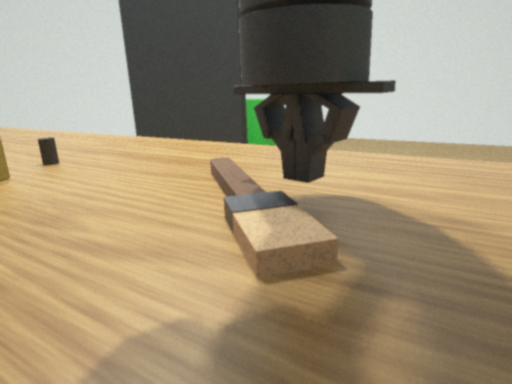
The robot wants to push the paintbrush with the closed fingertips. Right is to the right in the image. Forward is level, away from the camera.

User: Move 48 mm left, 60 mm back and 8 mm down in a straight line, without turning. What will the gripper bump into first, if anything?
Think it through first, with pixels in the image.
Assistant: Path of the gripper's tip: (303, 177) to (220, 227)
Height above the table: 16 mm to 8 mm
After 27 mm, a finger hits the paintbrush at (257, 193).
Answer: The paintbrush
